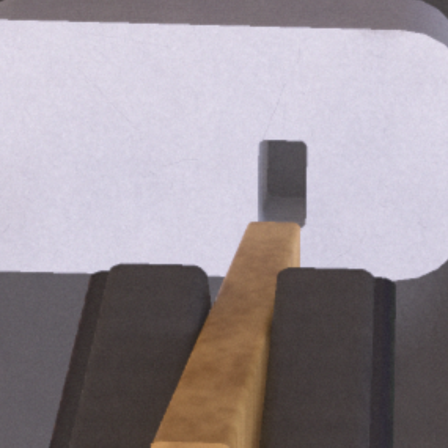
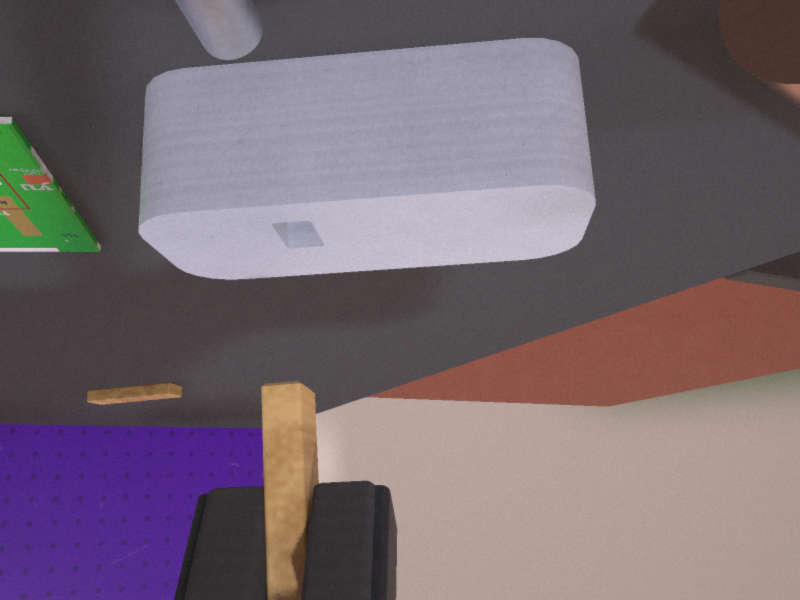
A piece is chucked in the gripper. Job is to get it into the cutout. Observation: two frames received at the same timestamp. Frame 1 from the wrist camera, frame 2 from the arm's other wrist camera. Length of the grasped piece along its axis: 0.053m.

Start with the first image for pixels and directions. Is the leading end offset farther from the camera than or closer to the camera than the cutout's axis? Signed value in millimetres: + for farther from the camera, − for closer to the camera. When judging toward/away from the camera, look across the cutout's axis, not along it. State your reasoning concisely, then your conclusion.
The first image: leading end at (273, 270), cutout at (282, 184)
The second image: leading end at (289, 387), cutout at (298, 235)
Let g be the gap along the axis, d the offset away from the first image's camera, and s the offset to the right in the first image
s ≈ 1.9 mm
In the first image it looks 10.3 mm out along the axis: 0.34 g + 0.94 d - 0.01 s = 10.3
In the second image it looks 25.6 mm out along the axis: 0.94 g - 0.35 d - 0.01 s = 25.6
Solving: g = 27.6 mm, d = 1.0 mm
So: 1.0

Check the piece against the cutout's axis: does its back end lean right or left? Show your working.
Leading end at (273, 270)
30 mm back along its center line: (234, 386)
If it were straight, that would be at (243, 391)
The difference has a component of 9.5 px left
At about 10.13 px/mm, that's 9.5 / 10.13 = 0.9 mm
Its back end leans asin(0.9 / 30) = 2° that way, so its leading end points right
So: left

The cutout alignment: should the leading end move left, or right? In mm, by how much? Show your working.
Leading end at (273, 270), cutout at (282, 184)
Gap along the axis ≈ 27.8 mm
Pushed straight in, it lands at (293, 194)
Its miss has a component of 13.1 px right
Scale that way ≈ 6.88 px/mm
Offset = 13.1 / 6.88 = 1.9 mm
So: 1.9 mm left
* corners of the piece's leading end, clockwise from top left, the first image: (251, 223), (297, 225), (295, 316), (250, 315)
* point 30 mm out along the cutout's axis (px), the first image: (258, 265)
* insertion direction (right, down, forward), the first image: [-0.01, -0.16, 0.99]
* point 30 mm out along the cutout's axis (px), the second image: (300, 401)
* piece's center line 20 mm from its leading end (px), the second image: (293, 509)
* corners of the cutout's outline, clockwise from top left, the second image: (270, 223), (310, 220), (324, 246), (287, 248)
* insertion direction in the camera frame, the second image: [-0.04, -0.96, 0.27]
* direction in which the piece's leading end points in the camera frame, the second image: [-0.07, -0.96, 0.26]
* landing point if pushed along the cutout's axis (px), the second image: (288, 232)

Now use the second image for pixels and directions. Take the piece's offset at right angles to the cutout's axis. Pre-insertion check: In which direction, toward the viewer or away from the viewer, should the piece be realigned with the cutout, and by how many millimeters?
Away from the viewer, 1.1 mm

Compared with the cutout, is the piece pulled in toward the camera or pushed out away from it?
Pulled in

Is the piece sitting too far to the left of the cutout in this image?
Yes

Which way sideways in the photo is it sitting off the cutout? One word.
left
